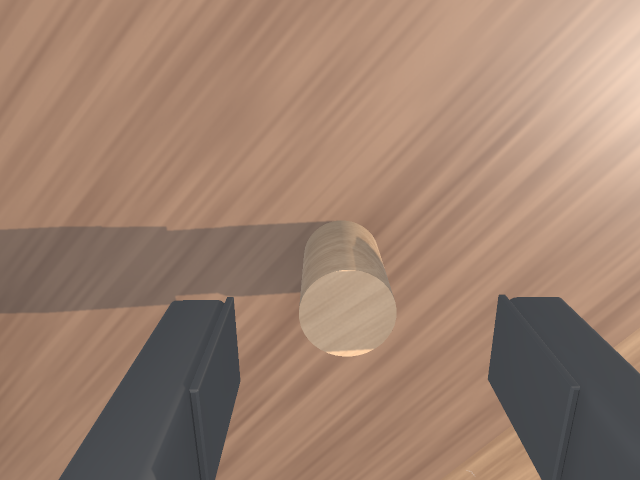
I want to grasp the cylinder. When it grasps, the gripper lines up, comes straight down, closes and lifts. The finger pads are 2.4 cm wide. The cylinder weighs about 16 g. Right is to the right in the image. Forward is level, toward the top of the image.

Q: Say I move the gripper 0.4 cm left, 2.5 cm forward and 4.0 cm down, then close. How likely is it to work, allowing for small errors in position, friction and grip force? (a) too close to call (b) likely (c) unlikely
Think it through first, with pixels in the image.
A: Open fingertips: [241, 197] and [444, 195]
Their height above the table: 2.2 cm
Way in: clear.
Between the pads: nothing. They close 0.3 cm to the side of it.
Answer: c

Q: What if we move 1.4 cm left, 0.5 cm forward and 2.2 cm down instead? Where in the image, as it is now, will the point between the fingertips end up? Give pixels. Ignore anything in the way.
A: [310, 282]

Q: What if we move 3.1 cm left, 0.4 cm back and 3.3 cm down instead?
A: [256, 293]
